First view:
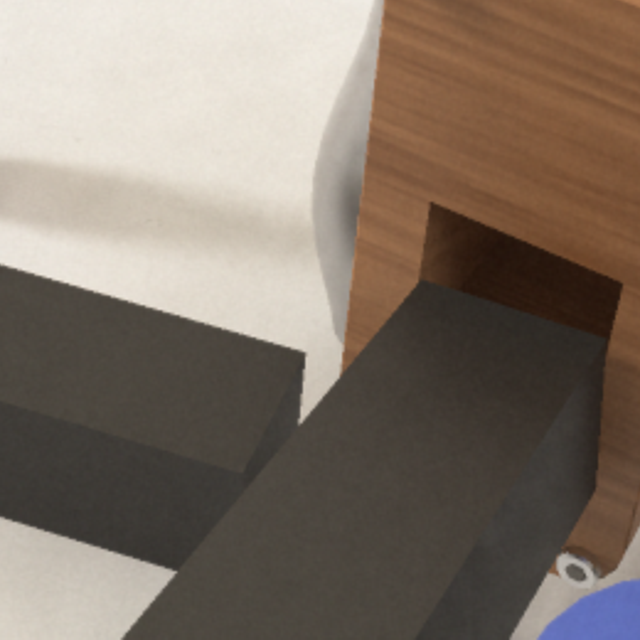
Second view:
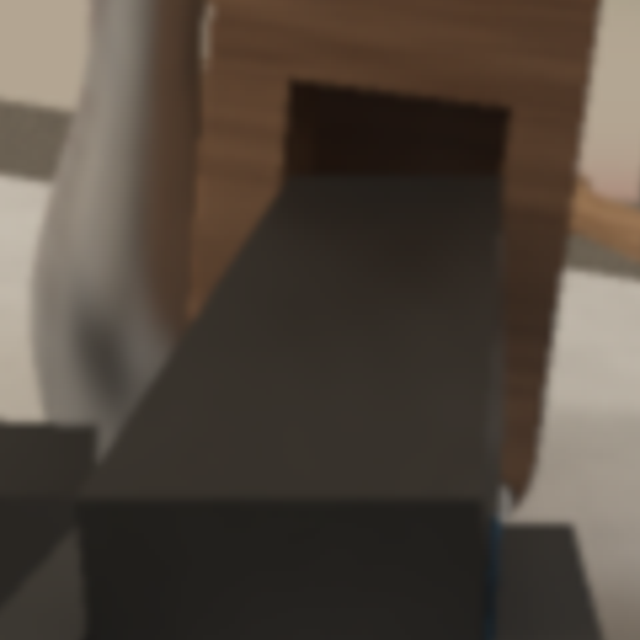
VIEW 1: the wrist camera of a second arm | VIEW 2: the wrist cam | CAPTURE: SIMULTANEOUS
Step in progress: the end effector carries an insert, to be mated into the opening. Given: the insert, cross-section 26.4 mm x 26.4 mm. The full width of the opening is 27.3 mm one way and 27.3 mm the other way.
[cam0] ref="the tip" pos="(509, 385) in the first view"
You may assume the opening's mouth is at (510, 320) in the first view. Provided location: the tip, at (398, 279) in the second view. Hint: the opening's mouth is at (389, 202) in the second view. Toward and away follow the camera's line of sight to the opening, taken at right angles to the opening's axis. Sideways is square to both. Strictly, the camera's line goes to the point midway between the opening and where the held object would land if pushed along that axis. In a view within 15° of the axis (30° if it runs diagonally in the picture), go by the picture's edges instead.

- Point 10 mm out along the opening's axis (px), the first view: (476, 366)
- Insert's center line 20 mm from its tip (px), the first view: (440, 485)
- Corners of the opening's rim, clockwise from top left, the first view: (430, 201), (623, 283), (586, 434), (407, 353)
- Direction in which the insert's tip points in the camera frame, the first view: [0.41, -0.45, 0.79]
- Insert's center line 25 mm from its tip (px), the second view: (383, 337)
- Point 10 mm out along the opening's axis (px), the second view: (382, 220)
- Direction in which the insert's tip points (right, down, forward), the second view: [0.00, -0.33, 0.94]
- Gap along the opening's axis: 1.8 mm
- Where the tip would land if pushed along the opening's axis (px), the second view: (399, 276)
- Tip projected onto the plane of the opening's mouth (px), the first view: (515, 377)

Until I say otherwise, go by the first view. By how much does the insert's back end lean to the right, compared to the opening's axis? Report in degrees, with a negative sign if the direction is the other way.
0.0

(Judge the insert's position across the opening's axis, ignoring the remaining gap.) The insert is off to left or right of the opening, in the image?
Right

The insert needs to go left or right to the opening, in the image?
Left

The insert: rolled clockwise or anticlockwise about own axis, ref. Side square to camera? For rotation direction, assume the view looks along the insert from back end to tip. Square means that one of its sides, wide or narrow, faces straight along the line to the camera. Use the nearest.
Anticlockwise

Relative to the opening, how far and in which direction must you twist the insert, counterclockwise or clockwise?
Twist it 7.5° clockwise.

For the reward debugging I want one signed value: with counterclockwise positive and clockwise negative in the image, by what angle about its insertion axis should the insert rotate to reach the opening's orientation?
-7.5°

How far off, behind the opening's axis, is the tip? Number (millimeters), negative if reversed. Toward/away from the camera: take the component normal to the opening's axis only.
8.1
